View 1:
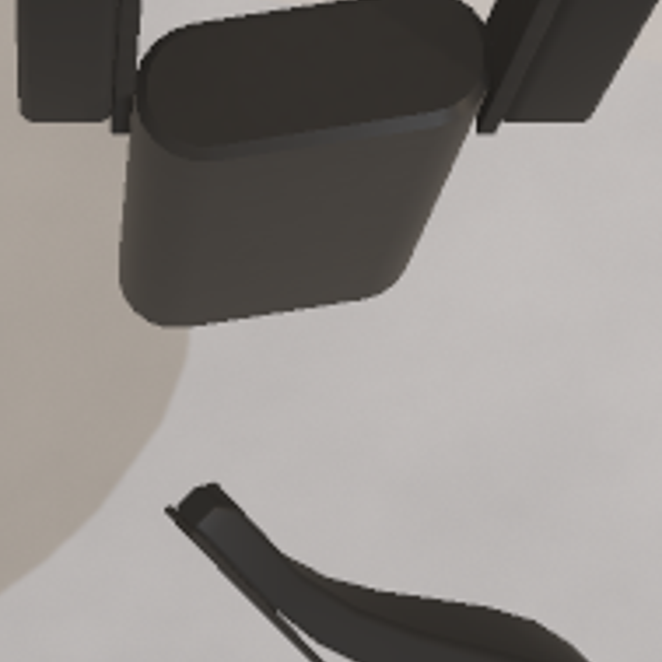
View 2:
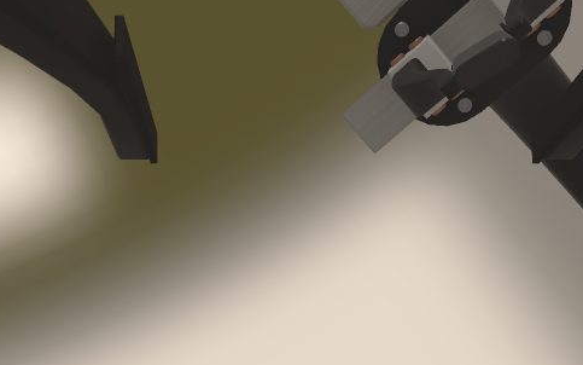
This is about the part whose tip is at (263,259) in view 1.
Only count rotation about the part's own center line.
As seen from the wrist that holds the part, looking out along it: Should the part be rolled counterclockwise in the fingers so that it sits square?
no
